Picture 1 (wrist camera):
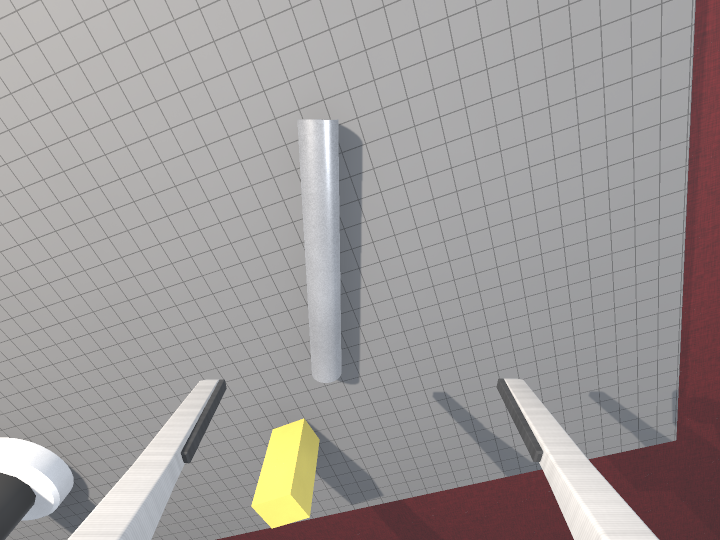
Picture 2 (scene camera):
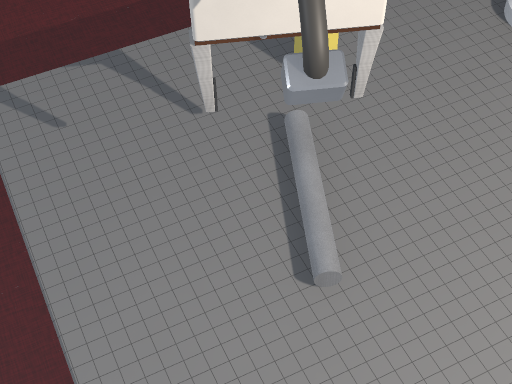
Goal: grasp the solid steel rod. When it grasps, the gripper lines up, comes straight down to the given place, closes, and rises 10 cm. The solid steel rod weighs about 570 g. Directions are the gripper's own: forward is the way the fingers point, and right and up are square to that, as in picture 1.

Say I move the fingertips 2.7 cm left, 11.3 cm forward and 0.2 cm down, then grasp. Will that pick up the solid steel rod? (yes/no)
yes

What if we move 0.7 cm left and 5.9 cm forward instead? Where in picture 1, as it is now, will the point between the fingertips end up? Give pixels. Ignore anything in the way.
(348, 303)

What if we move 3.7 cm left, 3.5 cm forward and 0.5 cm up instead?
(280, 321)

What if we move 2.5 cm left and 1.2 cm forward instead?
(299, 362)

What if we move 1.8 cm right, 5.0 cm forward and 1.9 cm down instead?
(396, 343)

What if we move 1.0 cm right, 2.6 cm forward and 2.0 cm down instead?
(383, 376)

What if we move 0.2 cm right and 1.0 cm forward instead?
(366, 365)

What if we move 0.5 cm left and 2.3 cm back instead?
(344, 434)

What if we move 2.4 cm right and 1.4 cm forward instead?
(420, 357)
